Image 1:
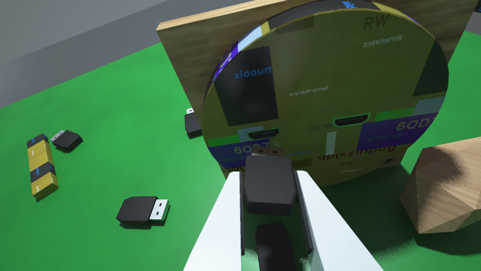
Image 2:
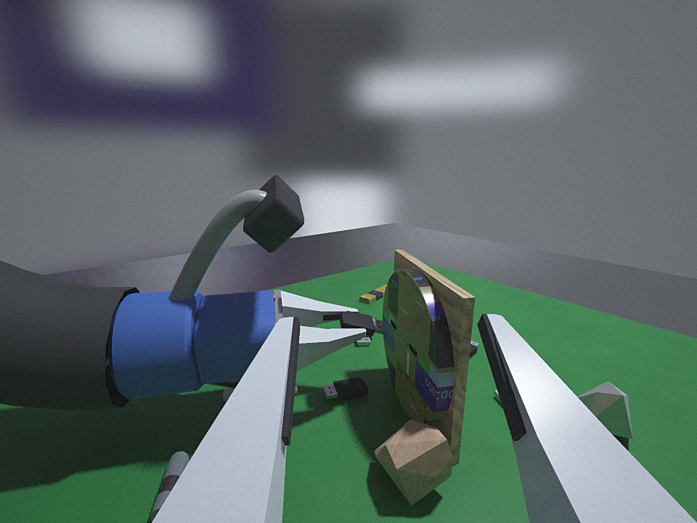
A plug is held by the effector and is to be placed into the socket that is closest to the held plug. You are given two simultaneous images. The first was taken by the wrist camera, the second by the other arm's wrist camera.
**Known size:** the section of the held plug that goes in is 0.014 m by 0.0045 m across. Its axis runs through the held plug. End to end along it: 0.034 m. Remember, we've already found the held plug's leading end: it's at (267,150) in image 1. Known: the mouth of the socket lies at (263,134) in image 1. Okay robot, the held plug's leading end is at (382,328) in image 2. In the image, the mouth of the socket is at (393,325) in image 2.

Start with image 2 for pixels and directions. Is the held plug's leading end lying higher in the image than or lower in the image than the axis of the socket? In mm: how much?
1.3 mm lower
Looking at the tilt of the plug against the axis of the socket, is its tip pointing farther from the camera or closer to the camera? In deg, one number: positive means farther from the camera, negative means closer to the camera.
6.2
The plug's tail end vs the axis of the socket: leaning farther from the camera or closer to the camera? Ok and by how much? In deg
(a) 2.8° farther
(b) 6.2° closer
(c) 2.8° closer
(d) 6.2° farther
b
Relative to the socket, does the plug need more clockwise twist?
No.
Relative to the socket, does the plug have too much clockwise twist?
Yes.
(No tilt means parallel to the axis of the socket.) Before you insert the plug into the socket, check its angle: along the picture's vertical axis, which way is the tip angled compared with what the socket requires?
Down
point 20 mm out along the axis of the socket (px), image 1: (267,169)
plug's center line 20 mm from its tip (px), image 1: (268,179)
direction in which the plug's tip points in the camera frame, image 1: [0.08, -0.51, 0.86]
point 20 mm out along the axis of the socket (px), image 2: (369,327)
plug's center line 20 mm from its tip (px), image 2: (358,323)
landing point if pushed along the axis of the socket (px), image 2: (393,326)
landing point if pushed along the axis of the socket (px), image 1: (265,135)
